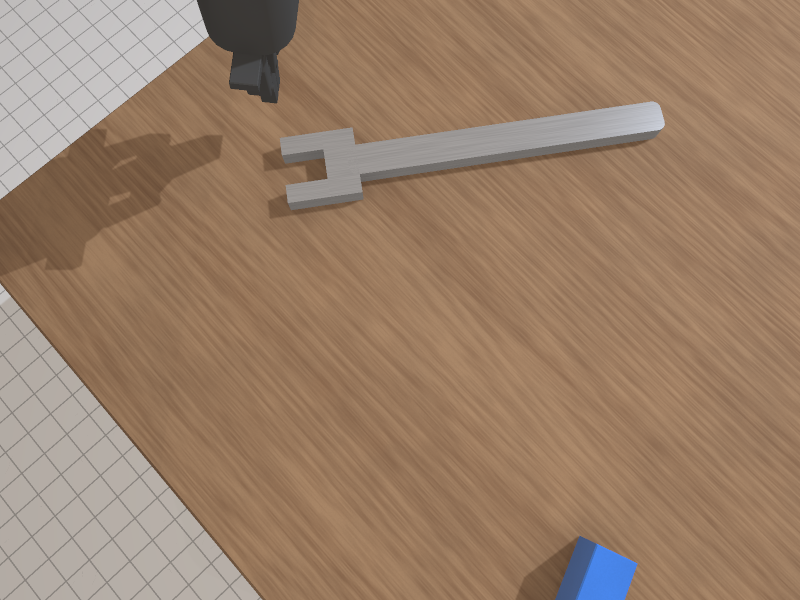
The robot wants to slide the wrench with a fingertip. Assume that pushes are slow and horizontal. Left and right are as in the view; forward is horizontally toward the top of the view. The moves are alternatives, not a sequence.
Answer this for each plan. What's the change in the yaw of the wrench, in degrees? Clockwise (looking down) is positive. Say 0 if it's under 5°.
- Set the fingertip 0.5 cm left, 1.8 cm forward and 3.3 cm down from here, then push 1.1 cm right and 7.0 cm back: -15
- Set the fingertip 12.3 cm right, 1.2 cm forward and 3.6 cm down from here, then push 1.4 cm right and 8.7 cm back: 32
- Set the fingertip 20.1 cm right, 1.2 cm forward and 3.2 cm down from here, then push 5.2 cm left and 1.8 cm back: 0
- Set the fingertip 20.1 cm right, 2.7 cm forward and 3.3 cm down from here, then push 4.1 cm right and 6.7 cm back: 18
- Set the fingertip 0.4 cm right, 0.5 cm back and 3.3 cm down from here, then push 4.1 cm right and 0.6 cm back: 0
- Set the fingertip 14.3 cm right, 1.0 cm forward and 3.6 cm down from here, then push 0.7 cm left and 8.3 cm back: 35
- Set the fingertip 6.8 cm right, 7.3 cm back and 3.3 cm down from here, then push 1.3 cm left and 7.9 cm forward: 23
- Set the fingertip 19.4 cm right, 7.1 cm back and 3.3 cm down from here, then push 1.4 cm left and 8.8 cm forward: -20
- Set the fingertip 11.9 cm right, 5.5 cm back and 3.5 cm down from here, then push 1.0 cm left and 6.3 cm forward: 12
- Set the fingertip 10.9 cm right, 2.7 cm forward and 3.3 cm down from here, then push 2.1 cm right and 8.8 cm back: 14
